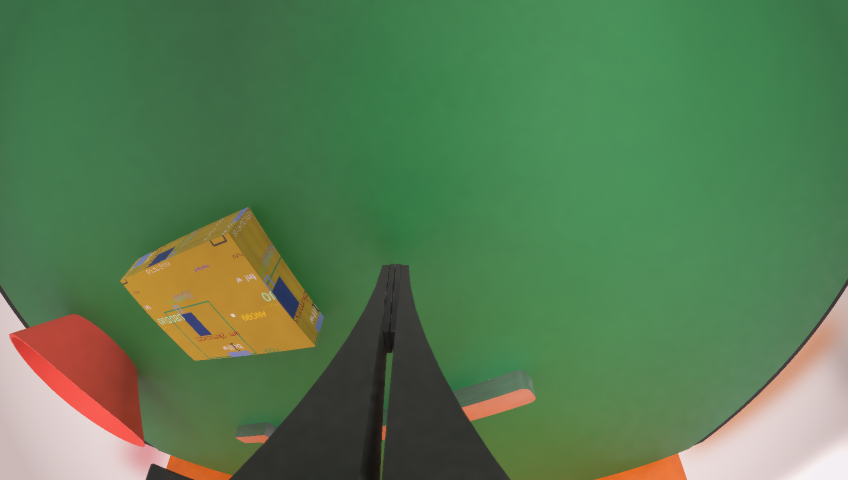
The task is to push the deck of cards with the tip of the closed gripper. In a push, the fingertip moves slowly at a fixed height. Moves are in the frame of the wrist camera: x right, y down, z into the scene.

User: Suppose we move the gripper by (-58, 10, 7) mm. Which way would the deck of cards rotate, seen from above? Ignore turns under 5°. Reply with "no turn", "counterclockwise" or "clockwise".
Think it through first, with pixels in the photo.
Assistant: The push goes from (396, 275) to (260, 295).
In the photo, it goes mostly left.
The center of mass is at (212, 300).
The push's line passes through the center of mass.
Pushing left, through the center of mass, slides it with almost no turn.
Answer: no turn
